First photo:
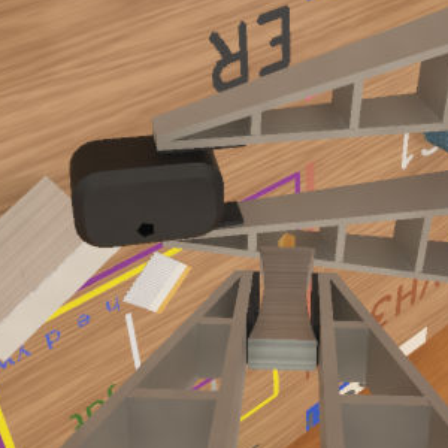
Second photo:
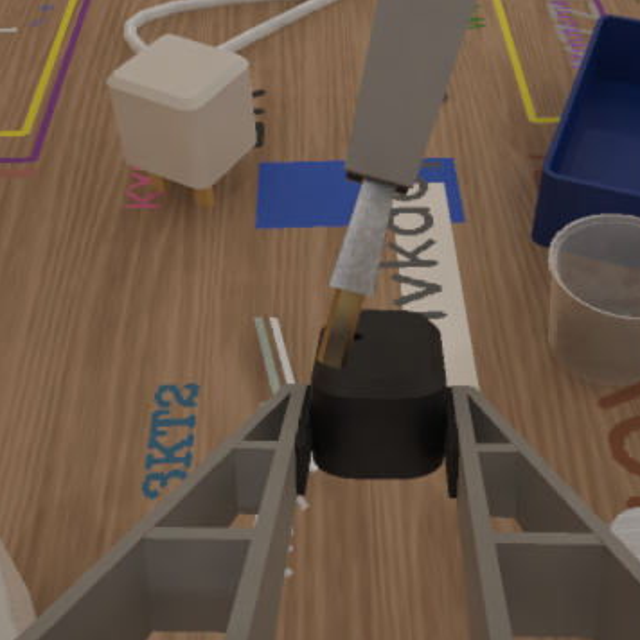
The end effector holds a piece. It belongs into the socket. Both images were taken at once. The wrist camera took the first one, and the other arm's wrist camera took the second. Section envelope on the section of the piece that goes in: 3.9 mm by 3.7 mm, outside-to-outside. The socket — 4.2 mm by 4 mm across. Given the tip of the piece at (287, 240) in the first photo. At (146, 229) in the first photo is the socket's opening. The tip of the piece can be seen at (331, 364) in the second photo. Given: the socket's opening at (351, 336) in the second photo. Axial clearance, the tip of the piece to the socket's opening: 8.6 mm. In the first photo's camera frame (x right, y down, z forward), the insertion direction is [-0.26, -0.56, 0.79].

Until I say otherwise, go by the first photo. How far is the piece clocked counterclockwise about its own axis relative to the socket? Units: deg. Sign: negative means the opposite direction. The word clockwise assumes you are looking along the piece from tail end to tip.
0
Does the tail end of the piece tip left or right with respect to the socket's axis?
left
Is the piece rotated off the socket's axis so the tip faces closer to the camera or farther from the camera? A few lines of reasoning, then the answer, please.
If it were straight, the piece would be seen about 41° from end-on
It's seen about 23° from end-on
Its tail end leans 41 - 23 = 18° closer to the camera, so its tip points farther from the camera
Answer: farther
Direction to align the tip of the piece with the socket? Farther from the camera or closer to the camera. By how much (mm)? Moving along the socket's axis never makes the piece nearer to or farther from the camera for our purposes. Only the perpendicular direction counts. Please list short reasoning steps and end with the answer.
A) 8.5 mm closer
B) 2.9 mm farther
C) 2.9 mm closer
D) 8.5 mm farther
The first photo: tip at (287, 240), socket at (146, 229)
The second photo: tip at (331, 364), socket at (351, 336)
Let g be the gap along the axis, d the offset away from the first photo's camera, and s the offset to the right in the first photo
s ≈ 29.9 mm
In the first photo it looks 8.6 mm out along the axis: 0.6 g + 0.79 d - 0.11 s = 8.6
In the second photo it looks -3.6 mm out along the axis: 0.93 g - 0.07 d - 0.37 s = -3.6
Solving: g = 8.7 mm, d = 8.5 mm
Answer: A
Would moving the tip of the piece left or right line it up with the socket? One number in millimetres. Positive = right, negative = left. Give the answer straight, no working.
-29.9
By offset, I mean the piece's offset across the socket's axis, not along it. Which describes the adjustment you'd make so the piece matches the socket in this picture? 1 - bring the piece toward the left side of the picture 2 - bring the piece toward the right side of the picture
1
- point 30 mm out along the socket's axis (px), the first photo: (163, 320)
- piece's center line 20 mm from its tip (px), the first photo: (285, 279)
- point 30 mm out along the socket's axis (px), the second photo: (350, 157)
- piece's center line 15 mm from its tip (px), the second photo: (360, 254)
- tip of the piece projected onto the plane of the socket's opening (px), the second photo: (331, 423)
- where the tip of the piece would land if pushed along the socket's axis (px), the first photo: (278, 218)
